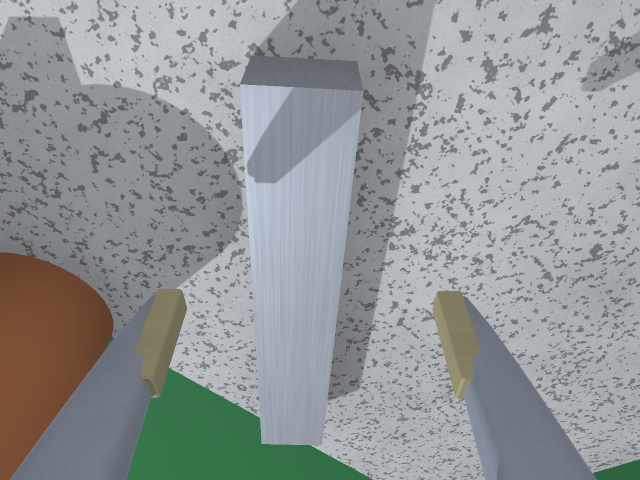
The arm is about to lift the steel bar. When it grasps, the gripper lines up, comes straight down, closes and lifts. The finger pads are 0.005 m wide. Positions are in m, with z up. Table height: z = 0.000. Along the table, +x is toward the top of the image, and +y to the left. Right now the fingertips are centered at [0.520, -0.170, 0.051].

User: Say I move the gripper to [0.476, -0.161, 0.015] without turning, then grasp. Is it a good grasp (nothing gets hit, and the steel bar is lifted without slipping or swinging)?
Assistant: Yes.

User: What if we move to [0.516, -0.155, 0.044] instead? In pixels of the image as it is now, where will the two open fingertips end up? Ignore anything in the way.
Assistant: [139, 290] and [374, 291]
